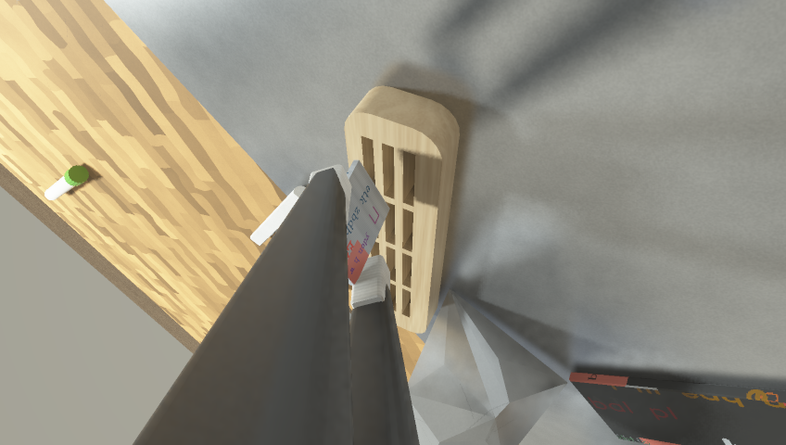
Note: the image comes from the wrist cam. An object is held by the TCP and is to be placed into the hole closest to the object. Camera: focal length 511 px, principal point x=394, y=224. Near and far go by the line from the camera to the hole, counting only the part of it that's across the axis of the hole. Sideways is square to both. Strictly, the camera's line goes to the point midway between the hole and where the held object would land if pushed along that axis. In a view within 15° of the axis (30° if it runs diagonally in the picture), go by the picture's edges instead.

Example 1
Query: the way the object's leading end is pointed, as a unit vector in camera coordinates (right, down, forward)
[0.34, -0.78, 0.53]
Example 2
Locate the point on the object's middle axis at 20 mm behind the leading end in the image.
x=349, y=232
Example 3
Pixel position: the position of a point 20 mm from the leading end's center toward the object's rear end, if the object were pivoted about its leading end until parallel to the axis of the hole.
x=342, y=228
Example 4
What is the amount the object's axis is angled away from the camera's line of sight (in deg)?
55°
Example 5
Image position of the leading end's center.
x=372, y=185
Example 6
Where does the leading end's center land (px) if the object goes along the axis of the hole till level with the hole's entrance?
x=382, y=170
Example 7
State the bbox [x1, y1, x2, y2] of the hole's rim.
[381, 142, 394, 199]
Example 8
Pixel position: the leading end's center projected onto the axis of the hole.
x=378, y=187
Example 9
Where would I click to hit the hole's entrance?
x=388, y=172
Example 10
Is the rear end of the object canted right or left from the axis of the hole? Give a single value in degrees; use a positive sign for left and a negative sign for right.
-7
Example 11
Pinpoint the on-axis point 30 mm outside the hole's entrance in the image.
x=344, y=237
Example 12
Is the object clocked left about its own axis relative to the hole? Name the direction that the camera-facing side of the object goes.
yes
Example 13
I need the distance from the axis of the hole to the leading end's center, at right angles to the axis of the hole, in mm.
2.2 mm
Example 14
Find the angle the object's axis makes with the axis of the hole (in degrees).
7°
